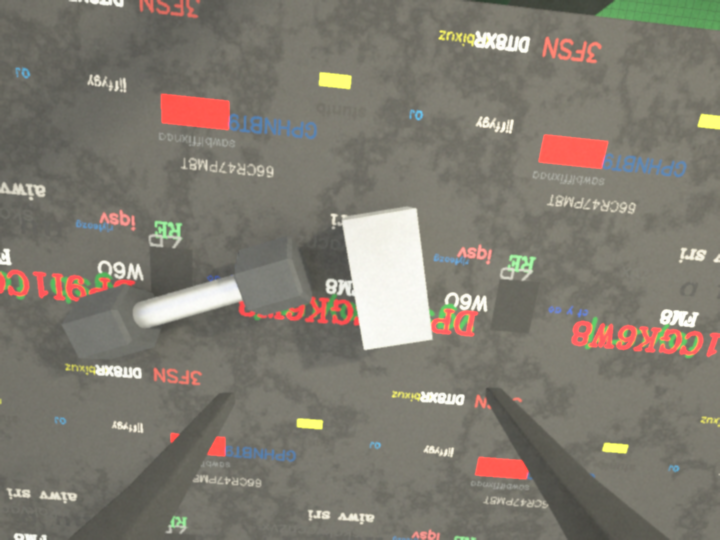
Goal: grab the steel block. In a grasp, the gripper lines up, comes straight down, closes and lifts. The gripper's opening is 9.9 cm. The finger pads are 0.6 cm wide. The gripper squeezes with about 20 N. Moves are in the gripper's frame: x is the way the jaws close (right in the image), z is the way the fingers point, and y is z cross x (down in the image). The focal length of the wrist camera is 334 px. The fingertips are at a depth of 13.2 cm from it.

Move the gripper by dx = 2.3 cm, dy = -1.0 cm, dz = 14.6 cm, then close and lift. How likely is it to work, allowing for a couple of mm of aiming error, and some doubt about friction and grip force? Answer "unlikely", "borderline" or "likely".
borderline

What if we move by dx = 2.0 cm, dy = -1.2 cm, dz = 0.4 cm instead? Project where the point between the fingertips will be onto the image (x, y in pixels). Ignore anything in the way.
(411, 361)

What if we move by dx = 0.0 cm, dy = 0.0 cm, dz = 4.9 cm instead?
(359, 342)

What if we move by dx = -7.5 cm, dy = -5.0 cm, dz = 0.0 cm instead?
(151, 276)

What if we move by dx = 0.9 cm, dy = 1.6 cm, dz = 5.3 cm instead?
(376, 365)

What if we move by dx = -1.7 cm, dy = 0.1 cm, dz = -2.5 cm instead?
(306, 443)

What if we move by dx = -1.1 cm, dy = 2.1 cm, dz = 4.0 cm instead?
(339, 386)

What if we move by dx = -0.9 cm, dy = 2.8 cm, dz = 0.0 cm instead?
(339, 456)

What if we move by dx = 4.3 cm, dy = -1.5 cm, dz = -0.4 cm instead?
(473, 363)
